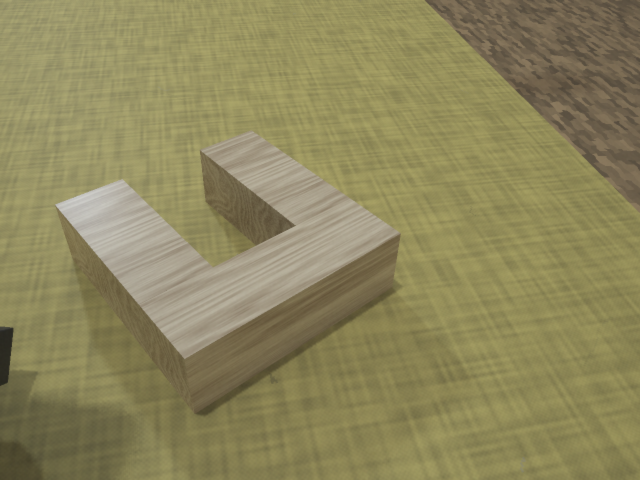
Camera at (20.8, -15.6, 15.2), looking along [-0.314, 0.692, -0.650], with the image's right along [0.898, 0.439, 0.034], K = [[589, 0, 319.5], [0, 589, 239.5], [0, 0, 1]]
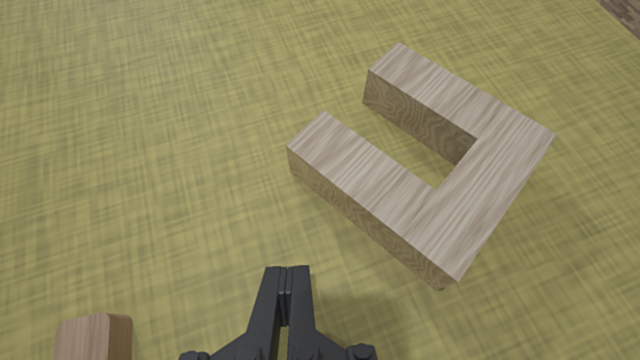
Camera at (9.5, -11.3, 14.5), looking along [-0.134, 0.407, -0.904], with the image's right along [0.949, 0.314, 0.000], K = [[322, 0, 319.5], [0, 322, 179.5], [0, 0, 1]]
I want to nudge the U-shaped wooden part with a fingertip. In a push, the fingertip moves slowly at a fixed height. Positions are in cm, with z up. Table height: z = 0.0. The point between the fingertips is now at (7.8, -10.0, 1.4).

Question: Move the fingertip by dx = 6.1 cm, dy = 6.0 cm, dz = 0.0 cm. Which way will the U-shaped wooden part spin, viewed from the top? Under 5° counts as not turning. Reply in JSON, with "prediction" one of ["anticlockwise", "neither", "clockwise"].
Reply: {"prediction": "anticlockwise"}
